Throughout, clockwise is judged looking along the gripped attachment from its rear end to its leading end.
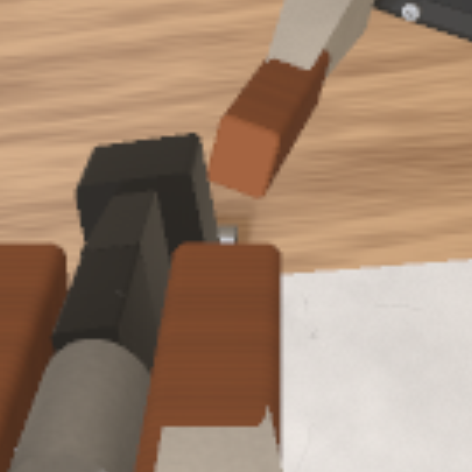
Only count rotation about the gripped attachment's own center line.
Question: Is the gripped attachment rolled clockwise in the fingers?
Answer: No
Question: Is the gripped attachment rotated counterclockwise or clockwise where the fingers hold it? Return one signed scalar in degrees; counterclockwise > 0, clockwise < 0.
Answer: 9
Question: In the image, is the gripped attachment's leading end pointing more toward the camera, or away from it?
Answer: Away
